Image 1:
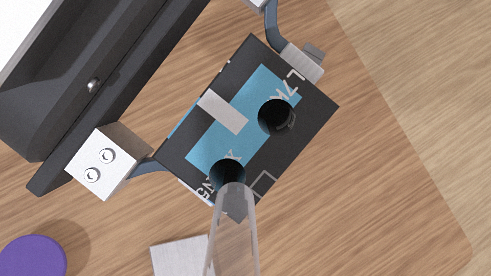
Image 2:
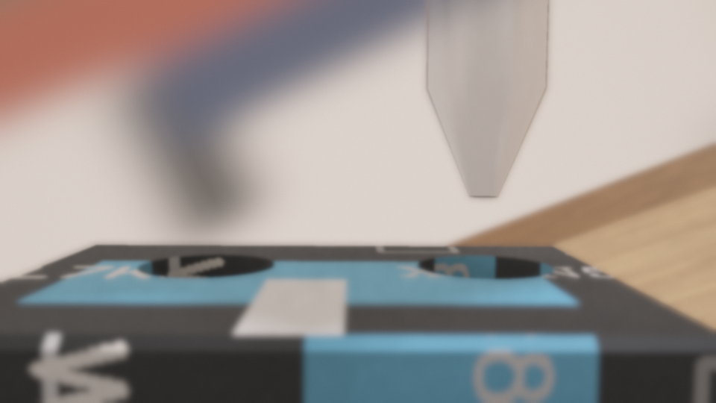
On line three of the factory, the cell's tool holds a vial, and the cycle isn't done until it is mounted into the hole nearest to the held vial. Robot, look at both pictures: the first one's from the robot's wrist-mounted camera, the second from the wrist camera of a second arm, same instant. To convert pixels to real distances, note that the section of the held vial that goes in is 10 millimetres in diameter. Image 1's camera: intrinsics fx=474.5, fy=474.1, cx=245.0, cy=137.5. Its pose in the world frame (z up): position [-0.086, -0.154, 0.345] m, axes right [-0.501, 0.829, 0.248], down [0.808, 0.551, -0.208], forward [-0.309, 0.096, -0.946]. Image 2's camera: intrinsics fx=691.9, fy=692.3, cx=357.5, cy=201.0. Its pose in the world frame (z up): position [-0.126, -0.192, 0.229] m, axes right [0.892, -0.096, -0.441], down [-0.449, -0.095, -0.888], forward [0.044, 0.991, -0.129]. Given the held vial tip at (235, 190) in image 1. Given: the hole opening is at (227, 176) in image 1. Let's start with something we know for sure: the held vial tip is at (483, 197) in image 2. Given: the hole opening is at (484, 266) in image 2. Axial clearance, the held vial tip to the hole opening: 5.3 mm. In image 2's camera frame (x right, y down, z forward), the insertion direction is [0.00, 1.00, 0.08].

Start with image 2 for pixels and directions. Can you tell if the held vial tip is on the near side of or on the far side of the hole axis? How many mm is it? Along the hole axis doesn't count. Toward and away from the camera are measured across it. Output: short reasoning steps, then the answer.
Image 2: tip at (483, 197), hole at (484, 266)
Image 1: tip at (235, 190), hole at (227, 176)
Let g be the gap along the axis, d the offset away from image 2's camera, and s the offset to the right in image 2
s ≈ -0.2 mm
In image 2 it looks 5.8 mm out along the axis: 0.98 g + 0.17 d = 5.8
In image 1 it looks 2.7 mm across the axis (right is positive): 0.73 d - 0.68 s = 2.7
Solving: g = 5.3 mm, d = 3.5 mm
Answer: 3.5 mm to the far side
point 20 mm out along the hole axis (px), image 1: (224, 197)
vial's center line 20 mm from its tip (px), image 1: (234, 215)
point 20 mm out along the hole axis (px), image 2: (489, 10)
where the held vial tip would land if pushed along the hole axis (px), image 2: (482, 259)
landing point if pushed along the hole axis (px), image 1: (235, 185)
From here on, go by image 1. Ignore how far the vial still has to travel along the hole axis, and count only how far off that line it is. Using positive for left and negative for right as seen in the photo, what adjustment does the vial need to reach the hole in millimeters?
+2.6 mm
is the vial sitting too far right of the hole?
yes
